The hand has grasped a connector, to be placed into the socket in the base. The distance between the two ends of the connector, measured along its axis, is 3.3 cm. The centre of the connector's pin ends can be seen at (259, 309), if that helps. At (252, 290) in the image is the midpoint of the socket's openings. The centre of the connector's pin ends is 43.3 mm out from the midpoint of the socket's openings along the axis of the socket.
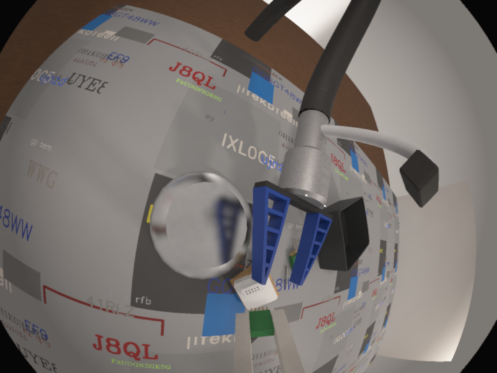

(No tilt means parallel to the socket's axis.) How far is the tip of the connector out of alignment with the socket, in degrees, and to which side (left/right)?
5 degrees, right
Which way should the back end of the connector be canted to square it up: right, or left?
It should be canted right.
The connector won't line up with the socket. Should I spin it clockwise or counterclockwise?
Spin it 19° counterclockwise.
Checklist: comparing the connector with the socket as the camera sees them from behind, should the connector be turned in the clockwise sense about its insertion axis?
No
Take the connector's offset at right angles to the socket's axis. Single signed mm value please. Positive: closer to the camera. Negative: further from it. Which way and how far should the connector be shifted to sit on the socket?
-5.8
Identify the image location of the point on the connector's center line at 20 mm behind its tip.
(260, 323)
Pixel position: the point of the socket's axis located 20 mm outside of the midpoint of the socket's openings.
(254, 300)
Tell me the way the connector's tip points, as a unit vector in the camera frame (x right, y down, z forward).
[-0.03, -0.02, 1.00]
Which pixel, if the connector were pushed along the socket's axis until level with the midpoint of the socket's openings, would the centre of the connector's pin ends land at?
(252, 286)
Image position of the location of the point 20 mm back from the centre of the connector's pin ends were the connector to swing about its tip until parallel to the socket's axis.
(262, 322)
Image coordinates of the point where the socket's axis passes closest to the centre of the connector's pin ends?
(258, 313)
